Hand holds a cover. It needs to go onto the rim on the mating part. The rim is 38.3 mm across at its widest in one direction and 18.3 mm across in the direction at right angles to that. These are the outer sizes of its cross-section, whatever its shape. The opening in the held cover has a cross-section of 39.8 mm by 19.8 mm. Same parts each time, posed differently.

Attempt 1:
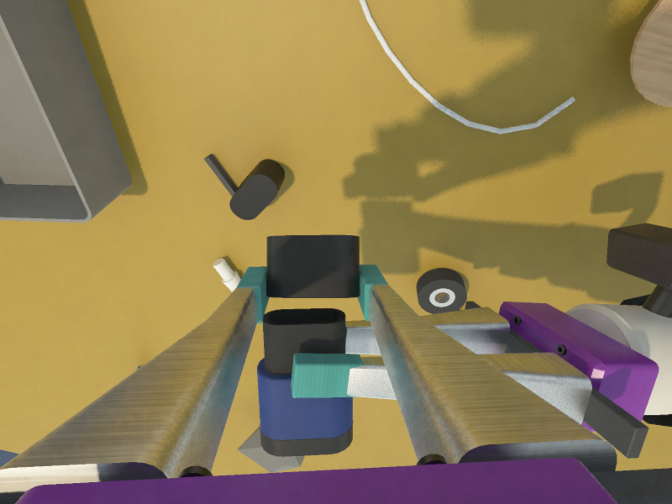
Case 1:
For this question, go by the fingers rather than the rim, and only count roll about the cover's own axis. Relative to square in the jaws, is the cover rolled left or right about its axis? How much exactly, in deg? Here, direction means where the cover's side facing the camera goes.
Left, 10°

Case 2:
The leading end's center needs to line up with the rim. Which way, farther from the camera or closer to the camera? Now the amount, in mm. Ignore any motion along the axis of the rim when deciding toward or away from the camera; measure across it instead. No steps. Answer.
Farther, 1 mm

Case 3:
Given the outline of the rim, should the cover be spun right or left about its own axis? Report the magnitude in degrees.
Right, 10°
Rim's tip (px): (304, 316)

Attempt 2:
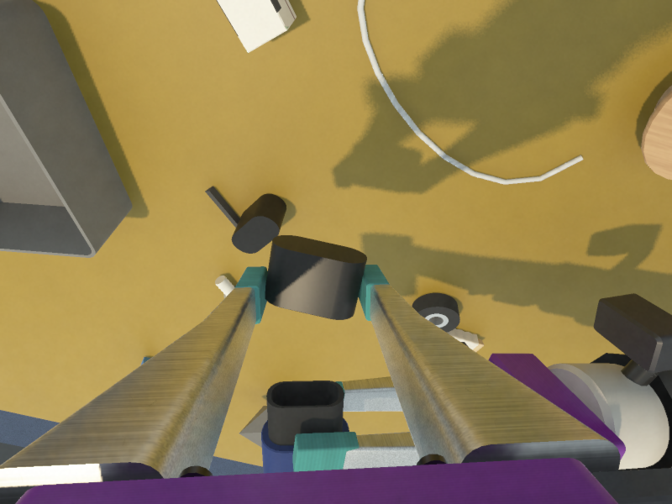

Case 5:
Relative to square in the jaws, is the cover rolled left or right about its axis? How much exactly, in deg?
Left, 10°

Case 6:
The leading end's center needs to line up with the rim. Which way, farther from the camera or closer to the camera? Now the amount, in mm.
Closer, 5 mm

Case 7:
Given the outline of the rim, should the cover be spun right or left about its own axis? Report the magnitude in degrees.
Right, 10°
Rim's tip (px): (305, 393)

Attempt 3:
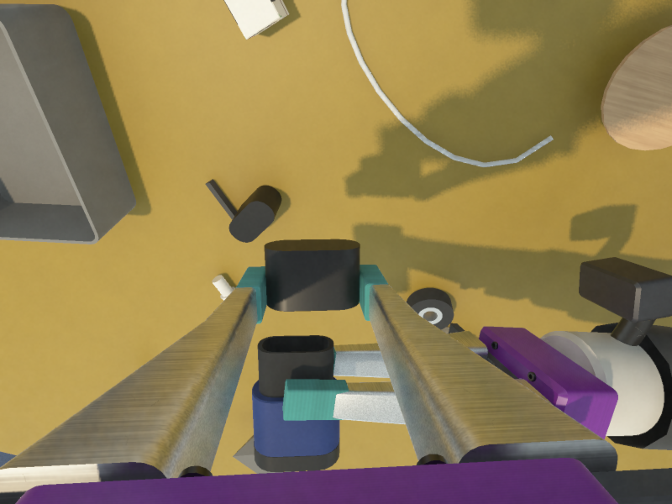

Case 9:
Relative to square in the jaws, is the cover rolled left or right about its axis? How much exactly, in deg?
0°

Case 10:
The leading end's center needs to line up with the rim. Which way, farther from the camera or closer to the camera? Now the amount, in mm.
Farther, 11 mm

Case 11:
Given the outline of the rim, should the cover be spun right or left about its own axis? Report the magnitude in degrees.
0°
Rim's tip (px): (296, 343)
